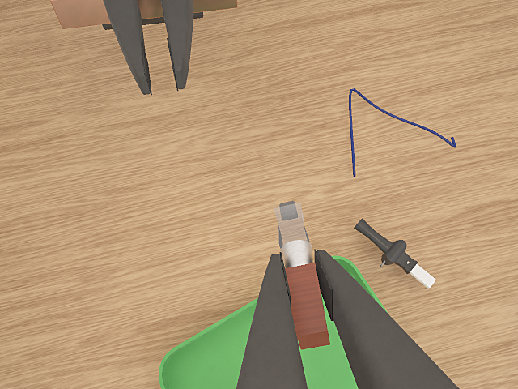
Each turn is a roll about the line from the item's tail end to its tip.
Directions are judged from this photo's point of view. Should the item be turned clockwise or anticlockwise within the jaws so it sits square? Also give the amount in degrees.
10° clockwise
